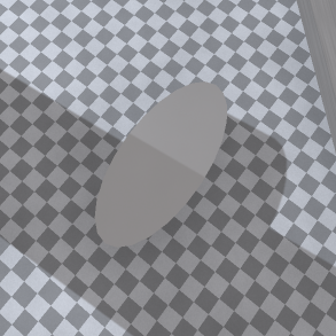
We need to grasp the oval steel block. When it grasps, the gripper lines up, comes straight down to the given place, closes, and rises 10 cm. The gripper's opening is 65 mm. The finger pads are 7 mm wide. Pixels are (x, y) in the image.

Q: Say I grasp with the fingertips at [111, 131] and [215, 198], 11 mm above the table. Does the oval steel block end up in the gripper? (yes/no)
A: yes
